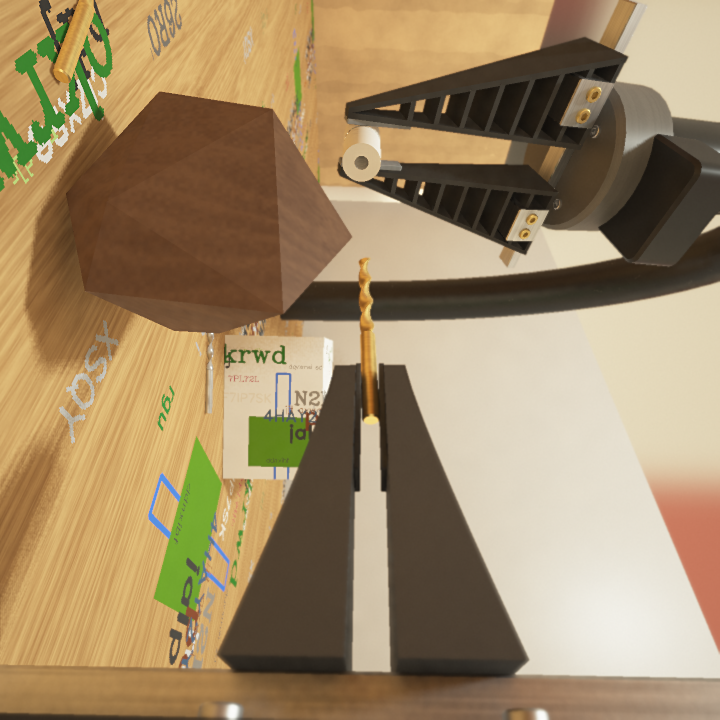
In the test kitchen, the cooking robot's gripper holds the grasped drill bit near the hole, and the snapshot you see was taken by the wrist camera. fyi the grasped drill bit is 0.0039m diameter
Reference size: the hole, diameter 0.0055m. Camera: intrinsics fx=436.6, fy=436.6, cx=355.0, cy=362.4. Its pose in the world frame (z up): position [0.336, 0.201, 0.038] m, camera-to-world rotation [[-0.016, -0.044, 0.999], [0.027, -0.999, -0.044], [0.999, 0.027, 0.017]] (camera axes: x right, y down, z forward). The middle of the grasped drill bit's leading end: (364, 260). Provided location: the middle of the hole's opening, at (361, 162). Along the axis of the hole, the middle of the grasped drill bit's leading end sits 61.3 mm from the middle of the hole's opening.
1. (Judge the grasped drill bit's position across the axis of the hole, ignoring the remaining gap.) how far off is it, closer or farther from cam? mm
farther, 1.6 mm
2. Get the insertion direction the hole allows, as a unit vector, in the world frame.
[0.68, 0.73, 0.01]
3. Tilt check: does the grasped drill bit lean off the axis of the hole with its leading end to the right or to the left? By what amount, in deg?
1.7 degrees left
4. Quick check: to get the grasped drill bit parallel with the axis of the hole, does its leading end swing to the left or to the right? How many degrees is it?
1.7 degrees right
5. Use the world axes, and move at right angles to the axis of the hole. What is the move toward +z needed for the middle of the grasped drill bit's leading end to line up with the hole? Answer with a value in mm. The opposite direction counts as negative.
-1.5
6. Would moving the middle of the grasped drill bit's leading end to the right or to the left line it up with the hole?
Left
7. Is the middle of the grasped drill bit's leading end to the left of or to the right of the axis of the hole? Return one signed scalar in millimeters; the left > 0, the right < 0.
-1.4
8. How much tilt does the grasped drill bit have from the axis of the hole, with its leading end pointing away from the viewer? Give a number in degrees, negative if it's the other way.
0.1
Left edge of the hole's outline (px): (354, 162)
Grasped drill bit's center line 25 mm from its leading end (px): (366, 316)
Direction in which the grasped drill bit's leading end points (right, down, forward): [-0.01, -0.76, 0.65]
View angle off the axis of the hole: 24.7 degrees
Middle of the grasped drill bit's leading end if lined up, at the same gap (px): (359, 255)
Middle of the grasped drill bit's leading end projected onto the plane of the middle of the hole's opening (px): (365, 166)
